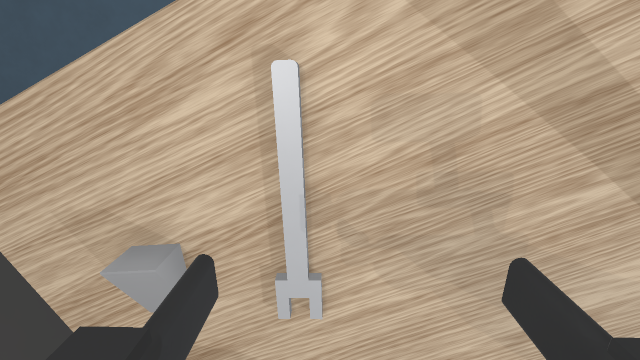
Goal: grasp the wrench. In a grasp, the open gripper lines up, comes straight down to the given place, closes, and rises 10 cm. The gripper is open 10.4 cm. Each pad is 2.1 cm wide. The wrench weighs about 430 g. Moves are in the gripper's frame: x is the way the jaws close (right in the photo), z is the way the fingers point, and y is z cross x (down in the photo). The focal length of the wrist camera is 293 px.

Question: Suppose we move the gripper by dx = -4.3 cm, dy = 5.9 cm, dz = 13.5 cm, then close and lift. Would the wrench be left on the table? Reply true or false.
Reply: false

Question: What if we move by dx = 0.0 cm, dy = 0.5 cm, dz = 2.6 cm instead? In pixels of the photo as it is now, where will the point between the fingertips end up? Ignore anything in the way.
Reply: (352, 250)

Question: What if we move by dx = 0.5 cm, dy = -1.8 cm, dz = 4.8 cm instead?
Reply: (361, 186)

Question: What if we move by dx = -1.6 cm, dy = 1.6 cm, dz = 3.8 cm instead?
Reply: (318, 256)

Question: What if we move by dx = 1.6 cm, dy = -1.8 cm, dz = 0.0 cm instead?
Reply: (407, 234)

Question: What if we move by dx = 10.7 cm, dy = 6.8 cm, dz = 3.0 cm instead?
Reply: (554, 353)

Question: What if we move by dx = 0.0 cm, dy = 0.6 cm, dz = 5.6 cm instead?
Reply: (348, 223)

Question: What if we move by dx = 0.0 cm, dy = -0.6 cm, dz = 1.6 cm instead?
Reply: (355, 240)

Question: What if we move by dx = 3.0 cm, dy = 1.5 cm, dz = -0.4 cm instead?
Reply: (440, 321)
